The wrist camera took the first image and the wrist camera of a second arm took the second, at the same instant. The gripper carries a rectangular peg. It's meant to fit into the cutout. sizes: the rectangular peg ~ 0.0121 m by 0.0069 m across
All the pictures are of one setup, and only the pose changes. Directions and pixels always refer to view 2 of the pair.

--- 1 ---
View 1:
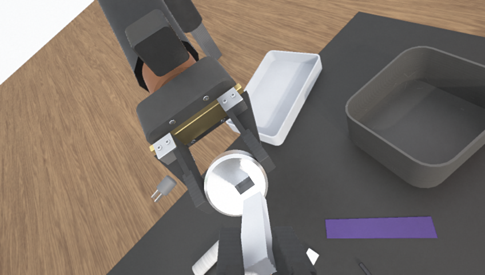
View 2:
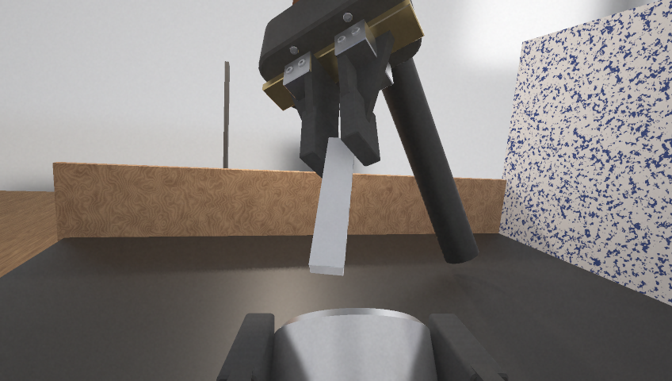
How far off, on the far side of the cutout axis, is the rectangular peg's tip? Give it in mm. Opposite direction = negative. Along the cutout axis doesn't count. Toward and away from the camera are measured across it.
4.7
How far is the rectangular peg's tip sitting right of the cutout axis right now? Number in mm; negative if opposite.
-2.4
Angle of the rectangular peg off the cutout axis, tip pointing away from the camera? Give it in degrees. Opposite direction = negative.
-1

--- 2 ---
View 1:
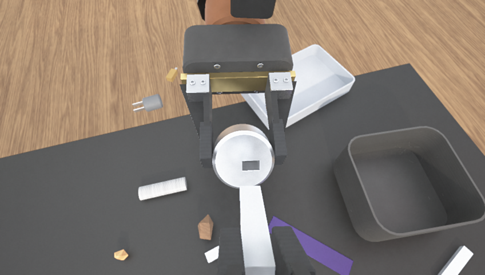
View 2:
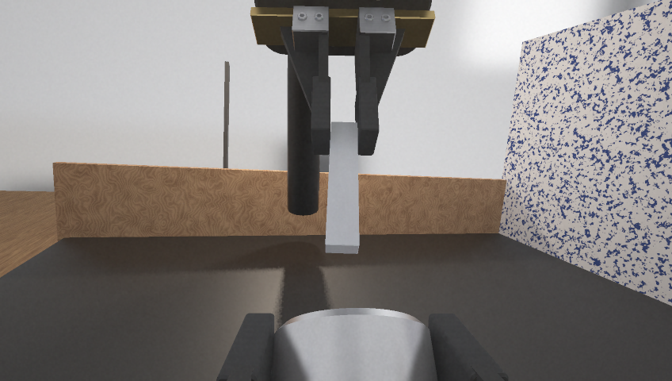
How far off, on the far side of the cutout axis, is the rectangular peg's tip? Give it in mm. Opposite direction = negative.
4.1
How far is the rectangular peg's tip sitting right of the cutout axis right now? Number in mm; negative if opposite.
3.1
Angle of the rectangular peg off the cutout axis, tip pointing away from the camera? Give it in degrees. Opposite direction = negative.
0

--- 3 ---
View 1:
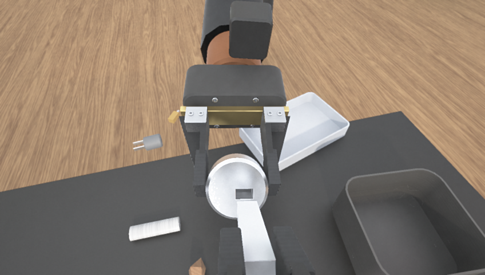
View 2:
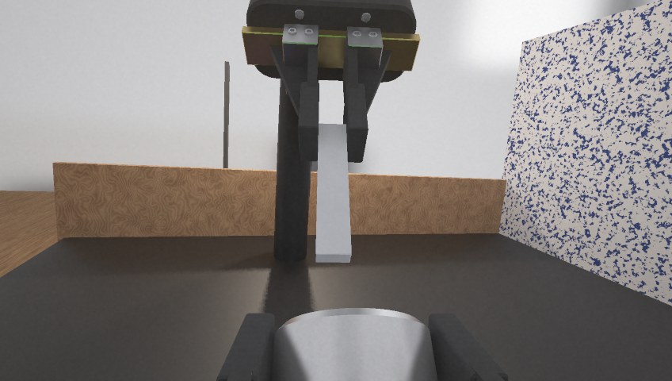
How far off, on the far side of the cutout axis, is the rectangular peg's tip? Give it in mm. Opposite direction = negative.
0.0
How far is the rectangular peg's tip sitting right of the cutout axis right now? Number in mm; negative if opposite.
0.0
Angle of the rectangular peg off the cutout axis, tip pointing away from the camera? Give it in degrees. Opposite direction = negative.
0

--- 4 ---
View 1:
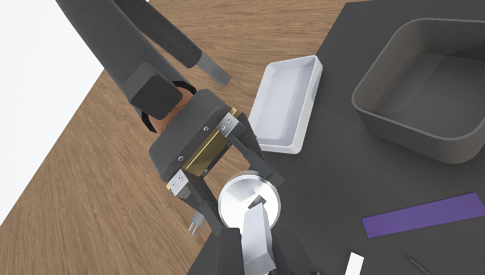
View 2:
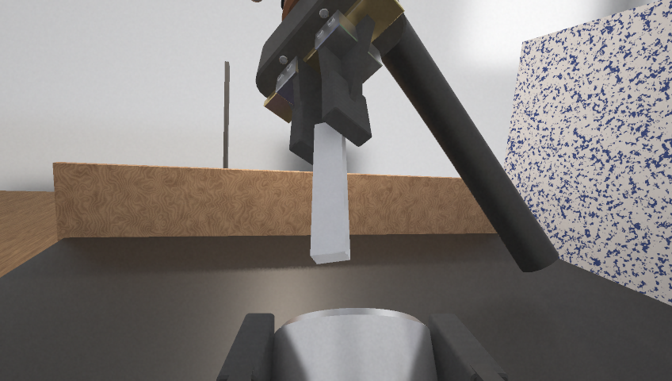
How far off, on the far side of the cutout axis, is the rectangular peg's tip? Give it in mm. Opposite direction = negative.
-2.2
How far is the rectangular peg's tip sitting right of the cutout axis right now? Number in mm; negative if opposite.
-0.9
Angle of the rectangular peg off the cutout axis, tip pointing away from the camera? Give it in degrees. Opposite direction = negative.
0

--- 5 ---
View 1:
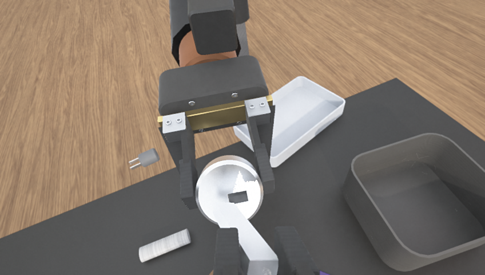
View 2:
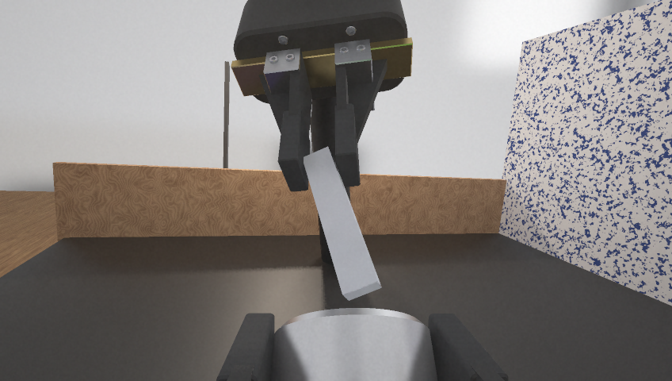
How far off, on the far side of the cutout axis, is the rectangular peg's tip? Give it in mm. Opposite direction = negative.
0.9
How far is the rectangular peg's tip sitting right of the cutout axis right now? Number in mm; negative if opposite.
9.5
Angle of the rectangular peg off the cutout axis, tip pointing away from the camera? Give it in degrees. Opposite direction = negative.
-2
